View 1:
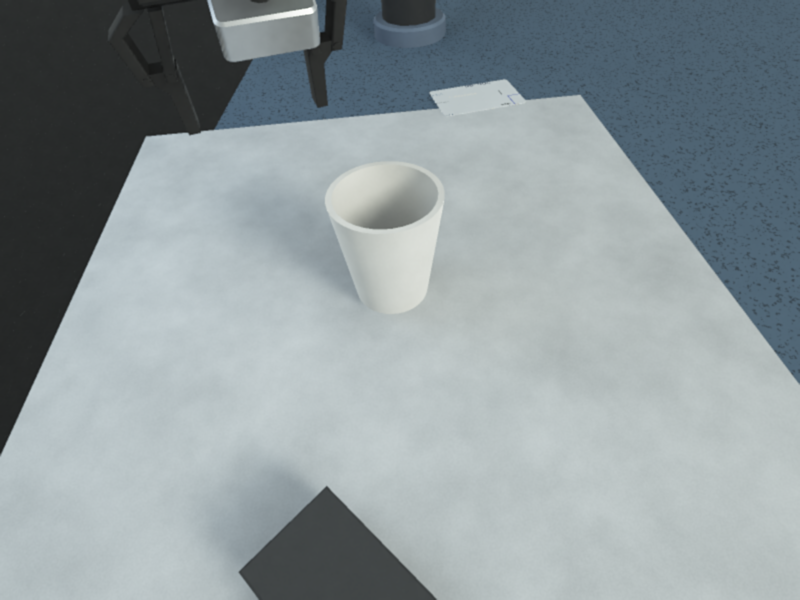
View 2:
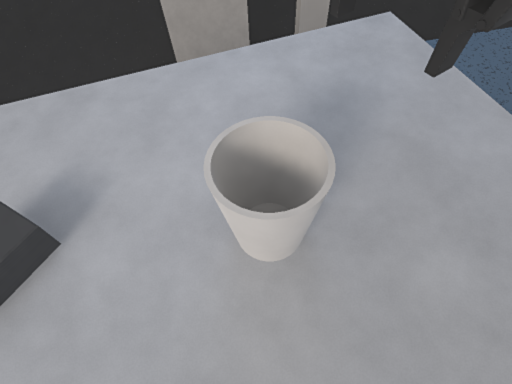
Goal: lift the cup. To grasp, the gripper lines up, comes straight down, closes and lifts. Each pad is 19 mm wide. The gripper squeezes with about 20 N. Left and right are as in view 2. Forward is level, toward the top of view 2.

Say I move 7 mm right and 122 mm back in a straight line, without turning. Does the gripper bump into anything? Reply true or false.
false
